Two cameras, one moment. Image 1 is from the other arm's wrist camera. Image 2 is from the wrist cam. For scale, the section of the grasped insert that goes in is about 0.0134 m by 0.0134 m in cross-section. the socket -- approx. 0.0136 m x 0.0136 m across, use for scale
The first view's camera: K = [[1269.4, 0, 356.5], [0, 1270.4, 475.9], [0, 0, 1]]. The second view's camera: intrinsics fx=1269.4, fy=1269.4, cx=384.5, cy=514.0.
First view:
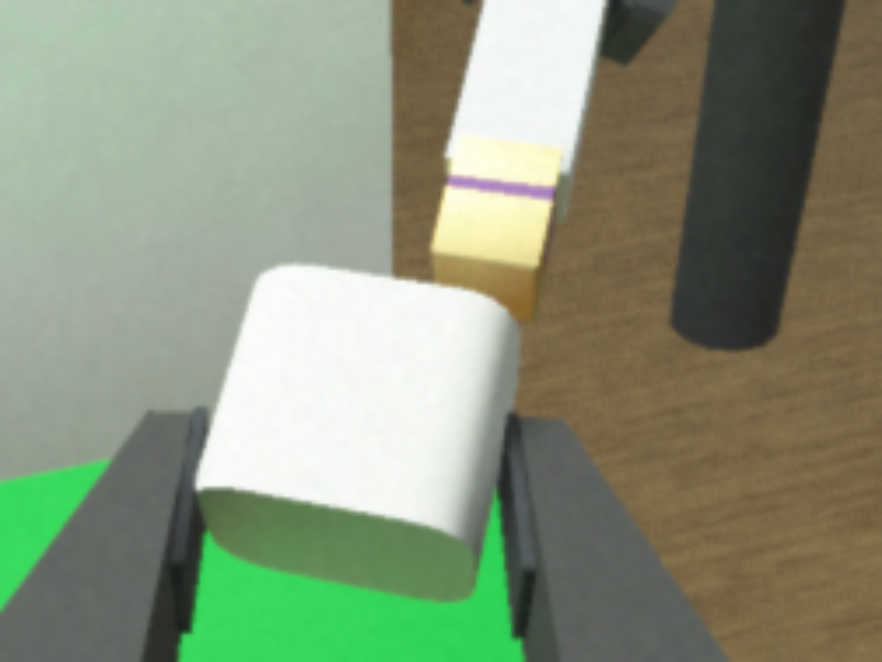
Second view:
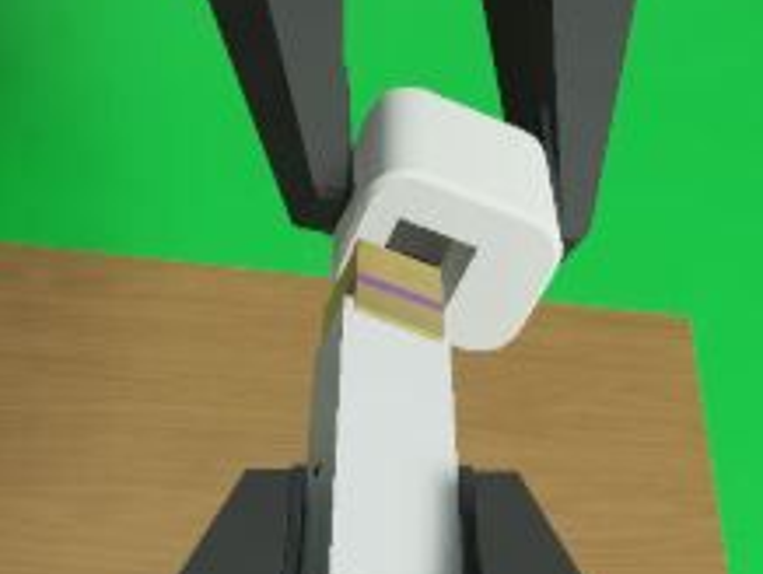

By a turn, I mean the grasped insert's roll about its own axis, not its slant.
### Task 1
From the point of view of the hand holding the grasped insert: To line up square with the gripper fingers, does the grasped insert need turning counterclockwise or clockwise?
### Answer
Counterclockwise
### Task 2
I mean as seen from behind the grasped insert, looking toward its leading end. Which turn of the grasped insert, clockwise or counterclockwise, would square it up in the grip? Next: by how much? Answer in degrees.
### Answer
23 degrees counterclockwise
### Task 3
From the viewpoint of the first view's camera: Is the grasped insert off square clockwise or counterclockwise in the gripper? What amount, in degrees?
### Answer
23 degrees counterclockwise
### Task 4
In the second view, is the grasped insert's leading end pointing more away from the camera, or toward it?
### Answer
Away
